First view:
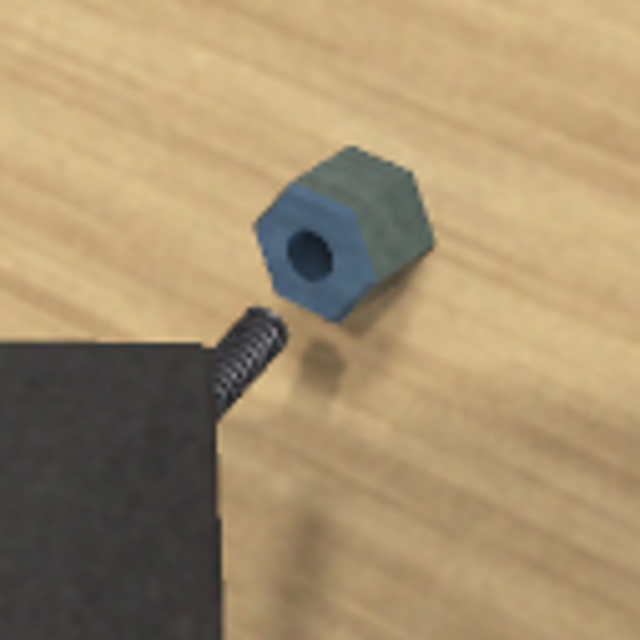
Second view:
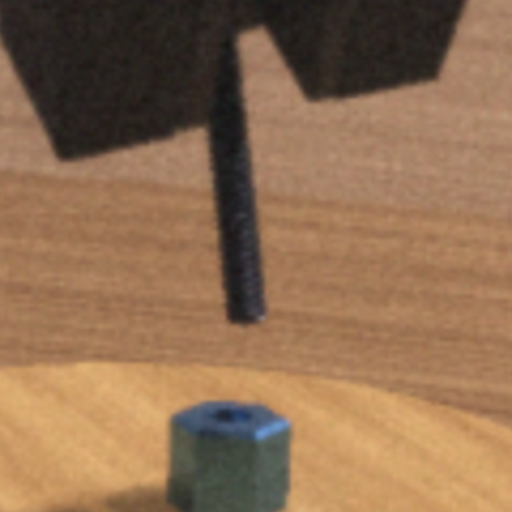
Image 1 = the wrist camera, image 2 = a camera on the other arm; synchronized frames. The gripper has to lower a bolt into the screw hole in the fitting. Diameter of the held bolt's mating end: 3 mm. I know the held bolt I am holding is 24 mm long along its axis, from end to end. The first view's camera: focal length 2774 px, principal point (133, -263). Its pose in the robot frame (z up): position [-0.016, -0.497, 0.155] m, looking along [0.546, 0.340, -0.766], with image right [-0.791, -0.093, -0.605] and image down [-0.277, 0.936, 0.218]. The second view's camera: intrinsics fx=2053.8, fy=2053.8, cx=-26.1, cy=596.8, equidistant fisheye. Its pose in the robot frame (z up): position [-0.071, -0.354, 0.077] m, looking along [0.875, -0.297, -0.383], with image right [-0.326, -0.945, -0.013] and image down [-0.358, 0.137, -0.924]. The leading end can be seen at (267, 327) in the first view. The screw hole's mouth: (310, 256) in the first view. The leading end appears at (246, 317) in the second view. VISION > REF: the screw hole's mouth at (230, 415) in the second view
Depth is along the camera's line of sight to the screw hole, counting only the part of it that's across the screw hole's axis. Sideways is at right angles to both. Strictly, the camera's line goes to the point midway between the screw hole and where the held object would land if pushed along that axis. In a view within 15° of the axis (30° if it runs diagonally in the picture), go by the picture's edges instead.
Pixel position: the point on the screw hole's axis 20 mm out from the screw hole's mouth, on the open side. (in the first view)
(96, 394)
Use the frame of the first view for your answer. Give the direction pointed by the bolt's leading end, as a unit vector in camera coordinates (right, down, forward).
[0.54, -0.40, 0.74]
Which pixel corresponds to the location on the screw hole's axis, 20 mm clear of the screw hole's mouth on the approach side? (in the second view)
(236, 137)
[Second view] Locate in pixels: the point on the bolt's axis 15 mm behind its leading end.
(225, 111)
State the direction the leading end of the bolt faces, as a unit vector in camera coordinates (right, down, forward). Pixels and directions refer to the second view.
[0.15, 0.85, 0.51]
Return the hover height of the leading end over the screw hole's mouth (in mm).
7.8 mm
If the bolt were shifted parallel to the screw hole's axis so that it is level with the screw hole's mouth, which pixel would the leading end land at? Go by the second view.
(243, 426)
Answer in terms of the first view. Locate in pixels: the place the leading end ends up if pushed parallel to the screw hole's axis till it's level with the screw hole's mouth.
(345, 274)
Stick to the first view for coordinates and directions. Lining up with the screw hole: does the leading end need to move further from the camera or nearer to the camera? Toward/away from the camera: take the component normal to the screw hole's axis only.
further
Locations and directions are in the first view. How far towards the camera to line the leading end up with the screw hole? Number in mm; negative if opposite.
-1.5
